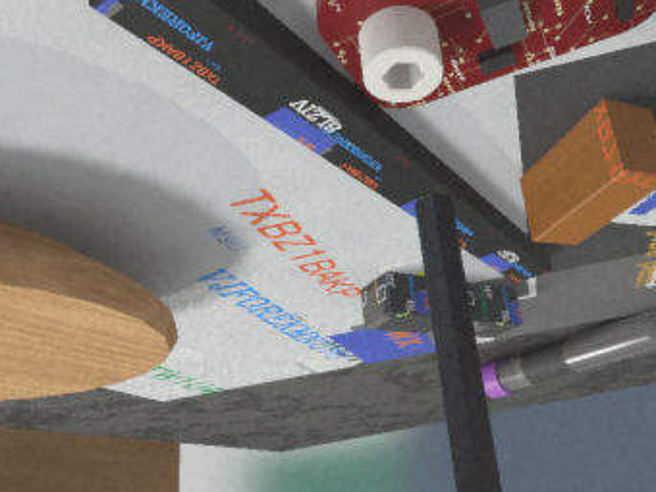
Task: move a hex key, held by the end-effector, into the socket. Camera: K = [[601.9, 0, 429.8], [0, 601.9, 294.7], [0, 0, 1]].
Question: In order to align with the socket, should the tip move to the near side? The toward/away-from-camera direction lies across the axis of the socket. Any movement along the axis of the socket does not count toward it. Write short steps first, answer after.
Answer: Tip at (433,202), socket at (404,77)
Gap along the axis ≈ 28.0 mm
Pushed straight in, it lands at (411,66)
Its miss has a component of 9.4 px to the near side
Scale that way ≈ 3.72 px/mm
Offset = 9.4 / 3.72 = 2.5 mm
Answer: no

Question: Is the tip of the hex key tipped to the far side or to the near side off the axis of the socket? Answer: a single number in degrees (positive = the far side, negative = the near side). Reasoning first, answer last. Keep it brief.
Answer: If it were straight, the hex key would be seen about 62° from end-on
It's seen about 62° from end-on
Its tail end leans 62 - 62 = 0°
Answer: 0

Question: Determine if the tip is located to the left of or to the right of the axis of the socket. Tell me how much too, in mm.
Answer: right, 1.7 mm

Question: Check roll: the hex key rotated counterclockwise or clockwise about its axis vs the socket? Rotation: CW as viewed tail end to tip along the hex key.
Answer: clockwise
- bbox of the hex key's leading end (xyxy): [416, 193, 449, 210]
